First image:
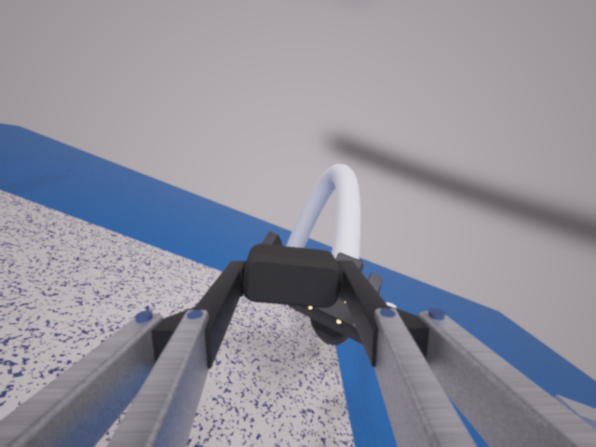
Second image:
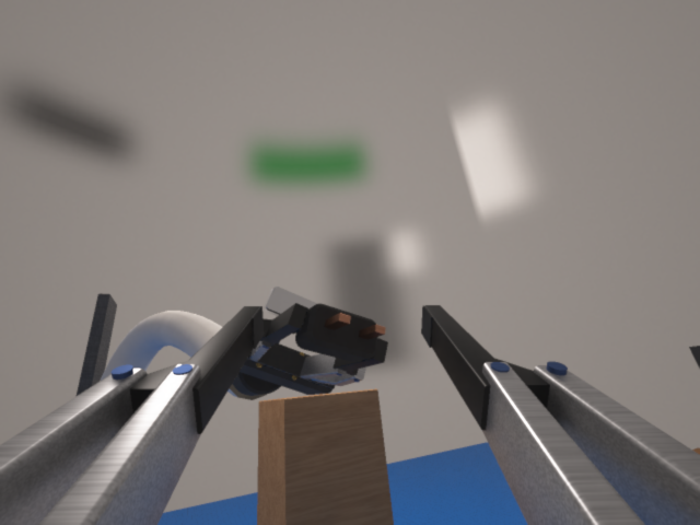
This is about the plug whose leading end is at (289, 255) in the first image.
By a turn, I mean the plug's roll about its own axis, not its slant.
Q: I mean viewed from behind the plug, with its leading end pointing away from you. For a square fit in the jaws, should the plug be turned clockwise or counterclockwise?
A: Counterclockwise
